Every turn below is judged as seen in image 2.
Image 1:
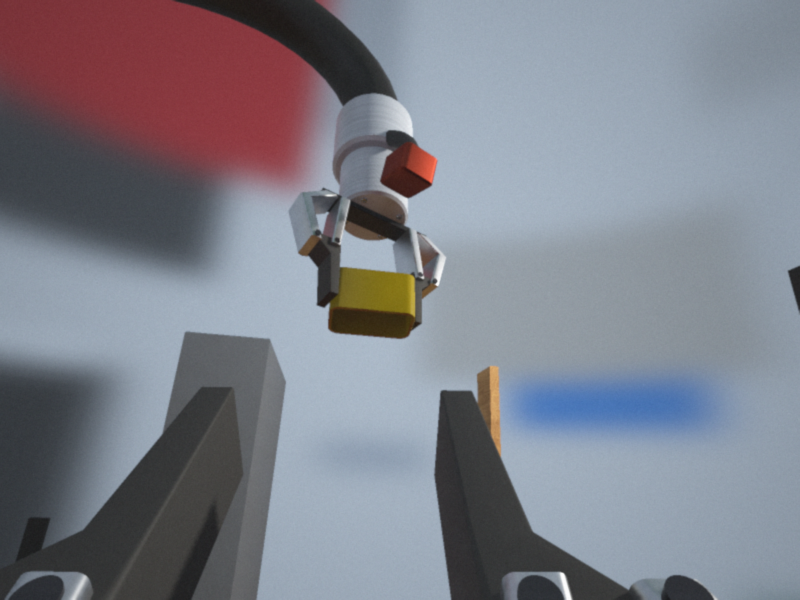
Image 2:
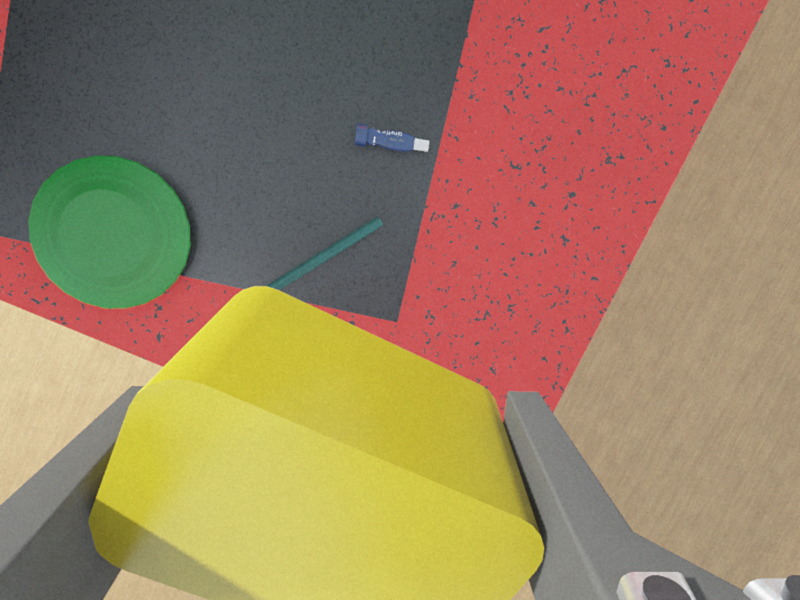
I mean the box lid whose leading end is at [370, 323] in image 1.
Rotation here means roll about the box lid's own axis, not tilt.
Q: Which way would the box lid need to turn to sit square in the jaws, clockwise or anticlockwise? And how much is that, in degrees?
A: 25° anticlockwise
